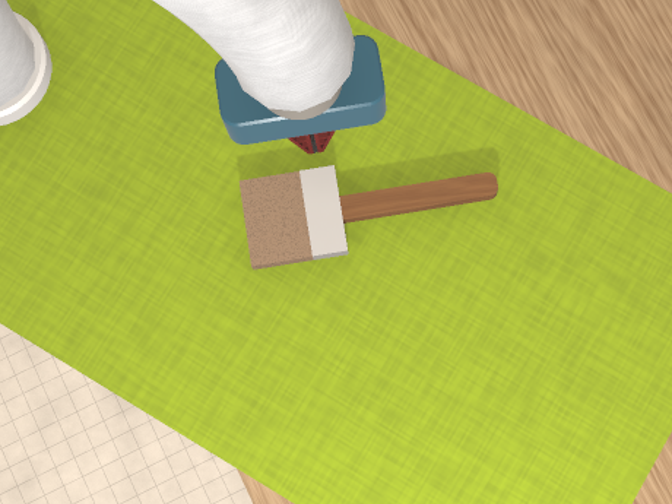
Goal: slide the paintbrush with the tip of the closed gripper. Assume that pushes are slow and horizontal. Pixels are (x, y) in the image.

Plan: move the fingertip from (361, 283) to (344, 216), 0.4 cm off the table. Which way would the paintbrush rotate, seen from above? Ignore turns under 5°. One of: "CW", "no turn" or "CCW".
no turn
